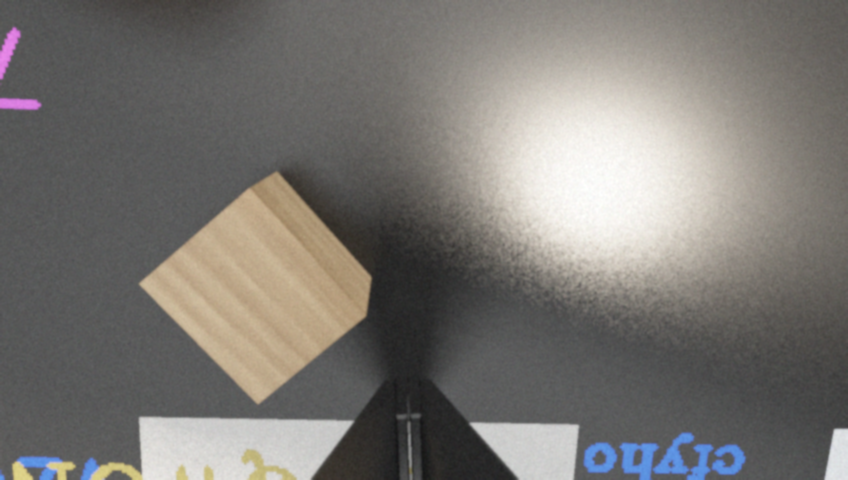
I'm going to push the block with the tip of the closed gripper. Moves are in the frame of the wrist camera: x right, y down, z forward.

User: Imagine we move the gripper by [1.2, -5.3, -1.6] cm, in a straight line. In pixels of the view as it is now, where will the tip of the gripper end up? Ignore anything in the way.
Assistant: [467, 152]

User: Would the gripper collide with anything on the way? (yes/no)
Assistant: no

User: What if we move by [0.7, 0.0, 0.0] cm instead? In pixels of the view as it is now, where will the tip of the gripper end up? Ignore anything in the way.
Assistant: [438, 406]

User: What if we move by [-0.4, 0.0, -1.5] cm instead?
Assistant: [387, 426]
